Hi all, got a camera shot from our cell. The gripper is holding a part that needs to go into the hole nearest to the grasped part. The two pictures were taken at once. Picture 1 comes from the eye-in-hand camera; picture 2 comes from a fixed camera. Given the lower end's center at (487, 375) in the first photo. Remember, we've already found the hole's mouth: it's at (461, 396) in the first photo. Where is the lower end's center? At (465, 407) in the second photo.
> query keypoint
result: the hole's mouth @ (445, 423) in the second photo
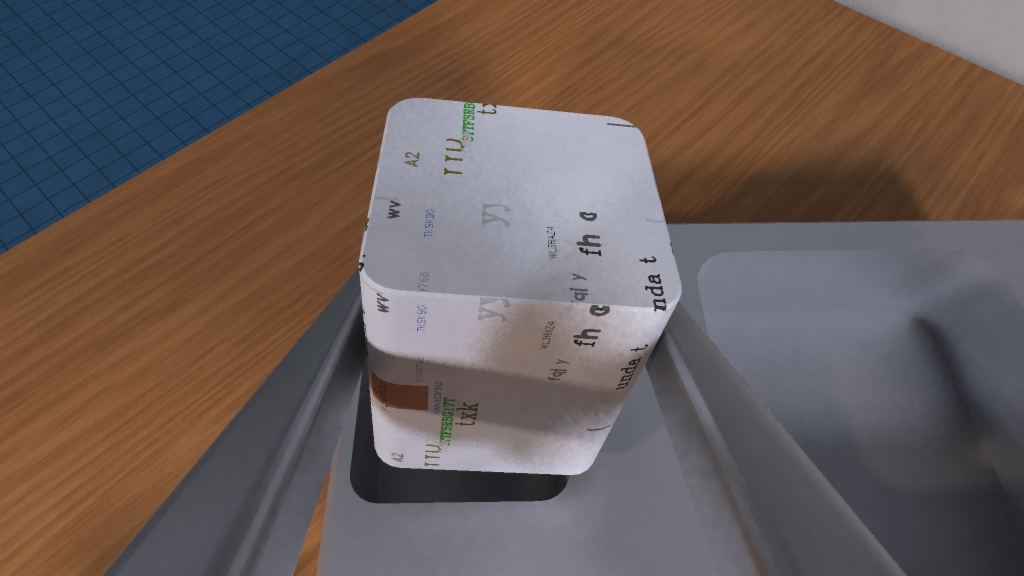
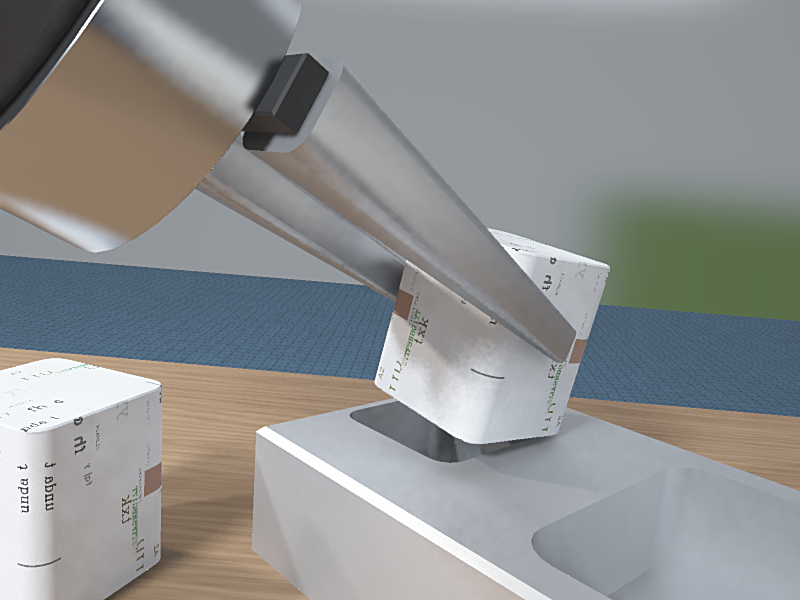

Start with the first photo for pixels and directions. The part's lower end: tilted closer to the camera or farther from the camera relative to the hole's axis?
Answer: closer

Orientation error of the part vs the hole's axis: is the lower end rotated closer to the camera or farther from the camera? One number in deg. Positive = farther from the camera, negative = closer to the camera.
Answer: -6.7

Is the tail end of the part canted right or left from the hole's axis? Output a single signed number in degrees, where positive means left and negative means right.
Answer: -7.7

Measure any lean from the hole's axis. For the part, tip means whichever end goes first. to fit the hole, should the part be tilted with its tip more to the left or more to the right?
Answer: right

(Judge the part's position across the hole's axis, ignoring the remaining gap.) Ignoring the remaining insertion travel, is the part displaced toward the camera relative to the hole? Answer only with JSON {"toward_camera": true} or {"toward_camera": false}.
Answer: {"toward_camera": false}

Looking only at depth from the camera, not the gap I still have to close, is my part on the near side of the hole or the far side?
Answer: It's on the far side.

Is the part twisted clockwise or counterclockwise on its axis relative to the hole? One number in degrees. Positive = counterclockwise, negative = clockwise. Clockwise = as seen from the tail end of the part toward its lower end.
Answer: -0.8

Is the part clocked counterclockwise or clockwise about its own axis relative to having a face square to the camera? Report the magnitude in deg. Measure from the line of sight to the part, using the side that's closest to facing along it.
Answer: counterclockwise, 8.3 deg
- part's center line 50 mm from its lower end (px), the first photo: (515, 221)
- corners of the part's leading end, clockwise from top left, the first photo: (397, 291), (577, 304), (595, 474), (373, 465)
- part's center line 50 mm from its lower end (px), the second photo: (507, 263)
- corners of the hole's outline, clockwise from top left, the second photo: (341, 413), (444, 390), (549, 432), (446, 466)
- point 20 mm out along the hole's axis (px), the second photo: (450, 366)
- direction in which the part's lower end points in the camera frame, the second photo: [-0.25, 0.95, 0.19]
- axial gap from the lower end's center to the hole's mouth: 7.0 mm
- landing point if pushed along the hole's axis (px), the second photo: (463, 427)
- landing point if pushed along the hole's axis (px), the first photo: (488, 387)

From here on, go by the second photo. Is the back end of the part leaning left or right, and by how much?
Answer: Right, 10.1°

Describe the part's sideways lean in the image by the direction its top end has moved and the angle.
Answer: Right, 10.1°
